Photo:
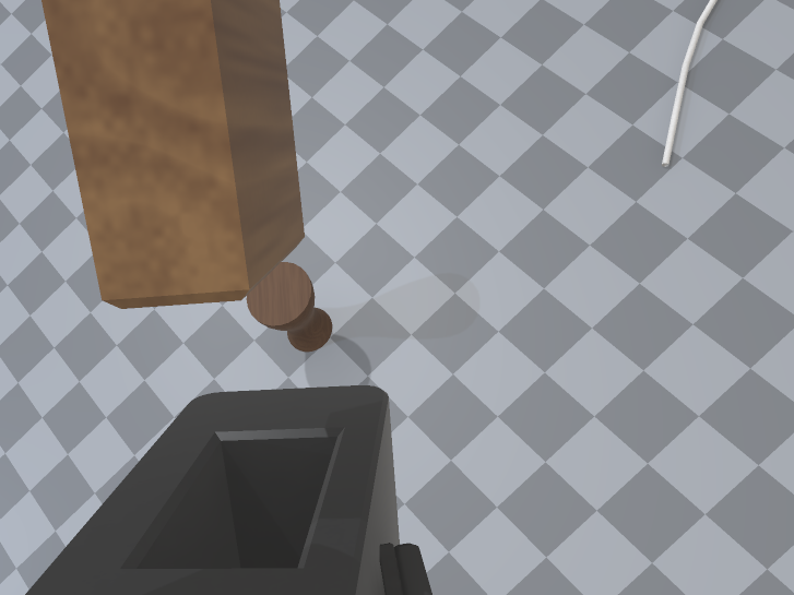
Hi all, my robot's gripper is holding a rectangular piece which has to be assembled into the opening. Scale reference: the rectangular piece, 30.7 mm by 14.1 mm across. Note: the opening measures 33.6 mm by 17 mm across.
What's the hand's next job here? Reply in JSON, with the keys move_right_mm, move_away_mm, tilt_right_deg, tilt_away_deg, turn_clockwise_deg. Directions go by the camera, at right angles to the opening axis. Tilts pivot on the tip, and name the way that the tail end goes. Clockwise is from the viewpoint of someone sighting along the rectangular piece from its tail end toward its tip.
{"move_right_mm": -0.1, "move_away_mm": -0.3, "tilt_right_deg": 0, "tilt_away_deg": 0, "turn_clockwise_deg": 0}
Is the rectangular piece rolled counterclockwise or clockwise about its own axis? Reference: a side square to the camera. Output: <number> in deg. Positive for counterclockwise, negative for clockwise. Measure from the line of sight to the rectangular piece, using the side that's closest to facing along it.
-17
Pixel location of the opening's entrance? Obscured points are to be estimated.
(250, 486)
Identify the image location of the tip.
(220, 274)
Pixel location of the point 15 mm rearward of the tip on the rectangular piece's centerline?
(199, 131)
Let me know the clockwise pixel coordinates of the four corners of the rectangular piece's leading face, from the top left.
(121, 309), (206, 256), (295, 248), (241, 300)
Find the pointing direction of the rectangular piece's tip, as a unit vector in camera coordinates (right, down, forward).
[0.11, 0.94, 0.33]
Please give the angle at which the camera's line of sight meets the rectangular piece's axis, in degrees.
80
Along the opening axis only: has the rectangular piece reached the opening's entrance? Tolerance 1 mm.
No
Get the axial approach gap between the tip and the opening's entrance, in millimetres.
25.9
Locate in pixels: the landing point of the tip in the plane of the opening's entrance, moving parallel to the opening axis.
(251, 485)
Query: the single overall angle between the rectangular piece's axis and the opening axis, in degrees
0
